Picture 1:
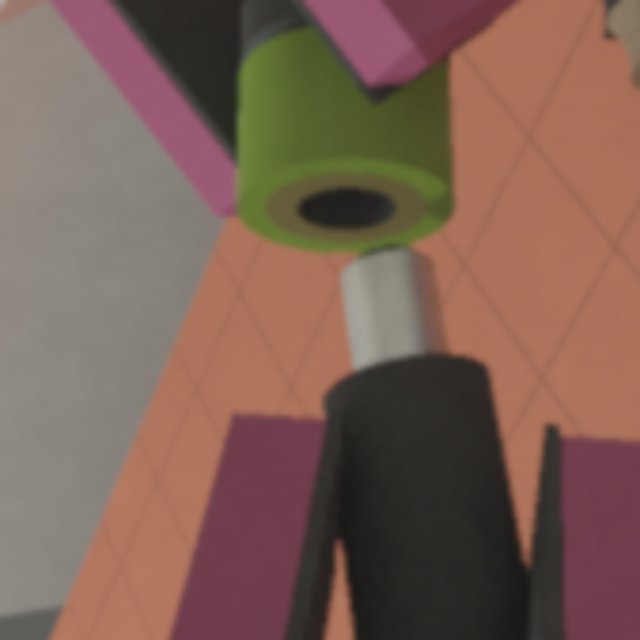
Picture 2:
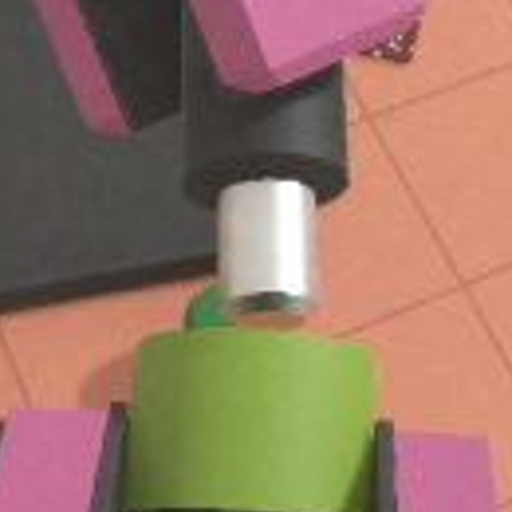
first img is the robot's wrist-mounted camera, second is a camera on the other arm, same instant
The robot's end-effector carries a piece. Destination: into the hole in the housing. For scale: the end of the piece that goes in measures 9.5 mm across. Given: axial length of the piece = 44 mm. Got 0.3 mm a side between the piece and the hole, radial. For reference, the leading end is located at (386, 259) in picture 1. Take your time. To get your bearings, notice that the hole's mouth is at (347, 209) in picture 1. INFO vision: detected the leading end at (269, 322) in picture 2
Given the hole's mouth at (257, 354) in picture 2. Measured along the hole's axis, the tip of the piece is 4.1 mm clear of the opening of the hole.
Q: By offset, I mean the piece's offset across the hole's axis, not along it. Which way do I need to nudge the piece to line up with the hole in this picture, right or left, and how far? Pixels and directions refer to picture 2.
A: Left, 1 mm

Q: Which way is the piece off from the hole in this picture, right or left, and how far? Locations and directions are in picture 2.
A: Right, 1 mm

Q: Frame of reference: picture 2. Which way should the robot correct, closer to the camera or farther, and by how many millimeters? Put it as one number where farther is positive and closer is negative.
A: -5 mm

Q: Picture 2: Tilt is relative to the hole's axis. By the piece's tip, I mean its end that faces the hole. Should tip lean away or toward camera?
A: away

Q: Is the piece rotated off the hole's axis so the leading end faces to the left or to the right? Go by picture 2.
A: Right

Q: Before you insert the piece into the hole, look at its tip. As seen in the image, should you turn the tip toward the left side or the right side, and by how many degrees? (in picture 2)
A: The left side, 6 degrees
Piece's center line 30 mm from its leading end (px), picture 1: (432, 550)
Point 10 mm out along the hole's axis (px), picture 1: (347, 301)
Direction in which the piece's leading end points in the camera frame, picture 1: [-0.21, -0.85, 0.49]
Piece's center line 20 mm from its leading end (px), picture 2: (264, 129)
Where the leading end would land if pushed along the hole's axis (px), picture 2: (266, 365)
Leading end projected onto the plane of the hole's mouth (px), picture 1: (385, 222)

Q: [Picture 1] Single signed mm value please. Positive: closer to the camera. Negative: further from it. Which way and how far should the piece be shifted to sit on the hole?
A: 3

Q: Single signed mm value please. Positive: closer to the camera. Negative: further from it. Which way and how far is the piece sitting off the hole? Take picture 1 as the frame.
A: -3
